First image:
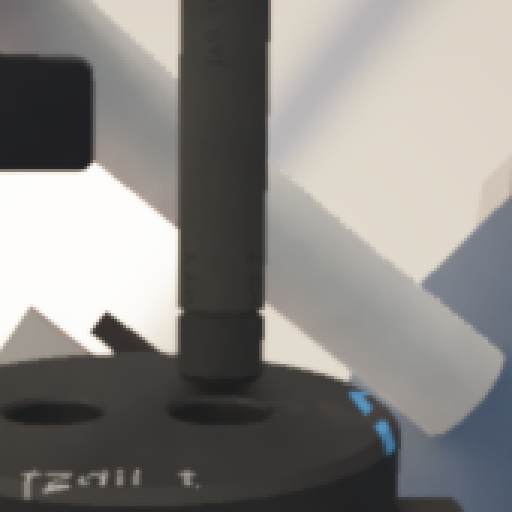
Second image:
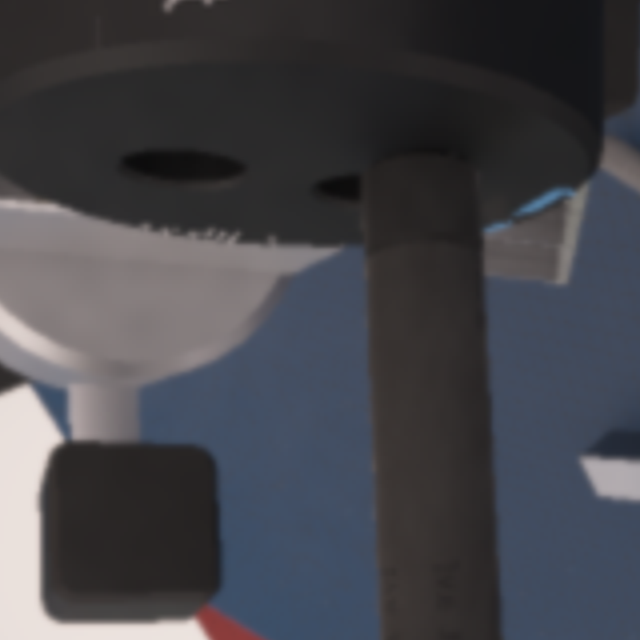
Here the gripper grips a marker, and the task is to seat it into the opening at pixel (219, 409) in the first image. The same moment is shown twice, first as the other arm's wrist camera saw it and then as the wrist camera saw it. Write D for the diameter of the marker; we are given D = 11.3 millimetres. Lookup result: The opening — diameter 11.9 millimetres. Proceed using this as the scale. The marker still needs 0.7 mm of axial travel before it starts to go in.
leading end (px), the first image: (219, 380)
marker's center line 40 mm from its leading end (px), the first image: (224, 60)
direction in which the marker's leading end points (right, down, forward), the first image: [-0.01, 0.99, 0.12]
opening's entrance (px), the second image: (373, 192)
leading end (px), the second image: (420, 169)
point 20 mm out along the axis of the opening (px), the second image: (372, 387)
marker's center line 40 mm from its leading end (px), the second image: (439, 588)
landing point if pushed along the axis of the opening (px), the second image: (420, 161)
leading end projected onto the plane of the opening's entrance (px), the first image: (219, 385)
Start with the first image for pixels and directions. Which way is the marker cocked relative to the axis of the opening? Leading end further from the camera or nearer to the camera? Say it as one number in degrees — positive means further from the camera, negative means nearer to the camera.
-7
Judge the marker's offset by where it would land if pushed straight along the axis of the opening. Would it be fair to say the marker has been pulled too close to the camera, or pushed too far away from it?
pushed
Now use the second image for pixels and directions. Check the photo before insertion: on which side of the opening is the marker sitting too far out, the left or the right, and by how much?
The right, 4.6 mm
